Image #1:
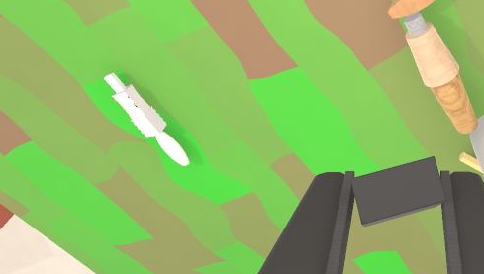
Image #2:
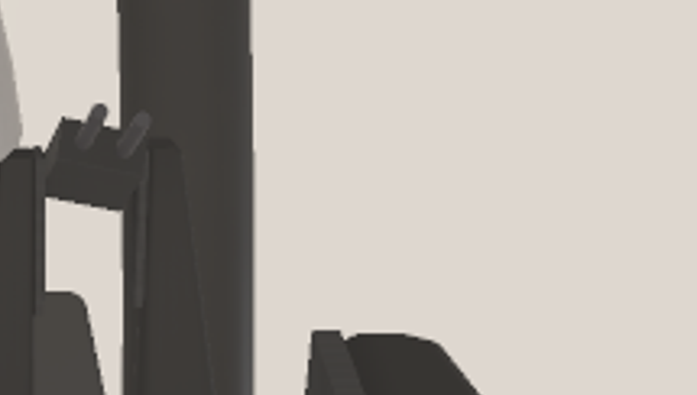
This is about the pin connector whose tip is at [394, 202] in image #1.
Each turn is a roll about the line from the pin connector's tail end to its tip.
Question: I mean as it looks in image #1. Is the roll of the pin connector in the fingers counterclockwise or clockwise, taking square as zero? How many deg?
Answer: 15° counterclockwise
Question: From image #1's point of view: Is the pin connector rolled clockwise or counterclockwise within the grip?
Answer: Counterclockwise
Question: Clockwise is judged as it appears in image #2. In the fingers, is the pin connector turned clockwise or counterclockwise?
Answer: Clockwise
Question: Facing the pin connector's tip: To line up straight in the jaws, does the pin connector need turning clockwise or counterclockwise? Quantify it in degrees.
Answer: 15° counterclockwise
